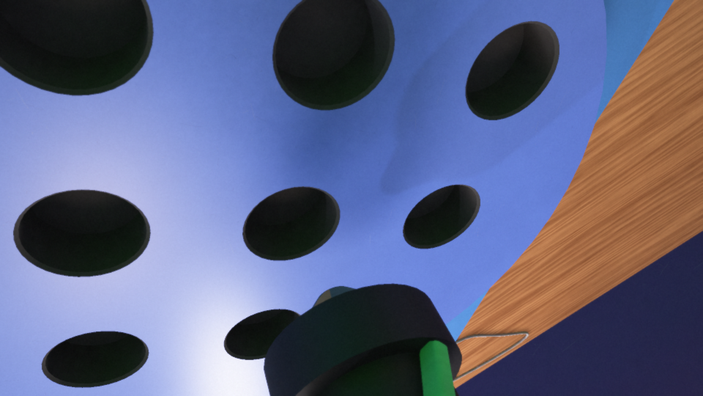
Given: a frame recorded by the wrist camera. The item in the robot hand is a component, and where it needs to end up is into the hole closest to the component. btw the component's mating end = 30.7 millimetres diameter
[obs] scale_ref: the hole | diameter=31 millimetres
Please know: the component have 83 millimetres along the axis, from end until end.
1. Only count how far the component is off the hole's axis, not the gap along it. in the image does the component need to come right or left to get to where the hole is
left
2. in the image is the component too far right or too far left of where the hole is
too far right
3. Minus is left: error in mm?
3.8 mm
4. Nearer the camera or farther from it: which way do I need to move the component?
Nearer the camera.
